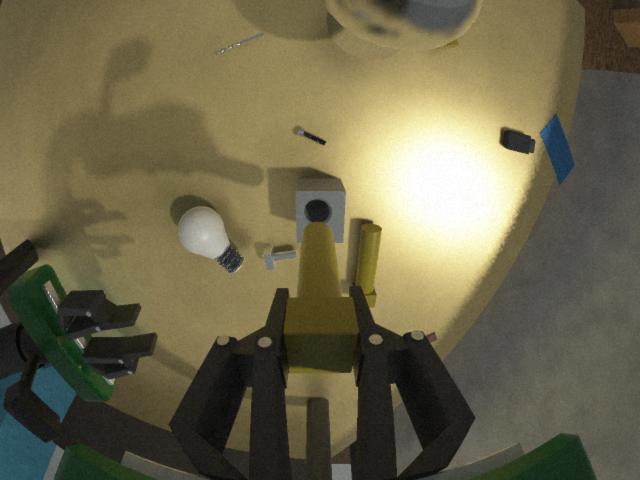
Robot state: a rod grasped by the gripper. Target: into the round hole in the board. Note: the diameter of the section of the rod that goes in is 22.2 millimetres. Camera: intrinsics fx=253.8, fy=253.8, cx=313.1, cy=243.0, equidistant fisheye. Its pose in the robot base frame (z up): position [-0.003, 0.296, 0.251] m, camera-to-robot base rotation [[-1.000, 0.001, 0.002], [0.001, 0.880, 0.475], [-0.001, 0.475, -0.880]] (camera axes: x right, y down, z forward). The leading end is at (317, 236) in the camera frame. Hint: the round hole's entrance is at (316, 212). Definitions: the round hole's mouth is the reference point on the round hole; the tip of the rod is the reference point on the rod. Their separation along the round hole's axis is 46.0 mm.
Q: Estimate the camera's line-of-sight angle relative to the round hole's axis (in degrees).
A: 21 deg
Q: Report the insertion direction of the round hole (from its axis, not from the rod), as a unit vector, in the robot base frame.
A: [0.00, 0.00, -1.00]
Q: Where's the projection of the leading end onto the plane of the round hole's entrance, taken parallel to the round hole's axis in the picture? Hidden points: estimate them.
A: (316, 212)
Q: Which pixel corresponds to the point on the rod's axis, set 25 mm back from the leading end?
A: (318, 254)
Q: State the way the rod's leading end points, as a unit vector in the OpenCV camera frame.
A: [0.00, -0.47, 0.88]
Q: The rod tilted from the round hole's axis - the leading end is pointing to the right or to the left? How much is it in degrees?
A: 0 deg
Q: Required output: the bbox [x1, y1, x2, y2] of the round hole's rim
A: [304, 200, 329, 224]
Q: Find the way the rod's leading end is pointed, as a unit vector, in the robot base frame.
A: [0.00, 0.00, -1.00]
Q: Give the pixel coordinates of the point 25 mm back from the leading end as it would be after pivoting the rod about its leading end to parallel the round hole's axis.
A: (318, 254)
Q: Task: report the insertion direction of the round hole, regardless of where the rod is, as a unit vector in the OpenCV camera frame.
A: [0.00, -0.47, 0.88]
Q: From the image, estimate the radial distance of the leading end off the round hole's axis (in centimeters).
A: 0.01 cm
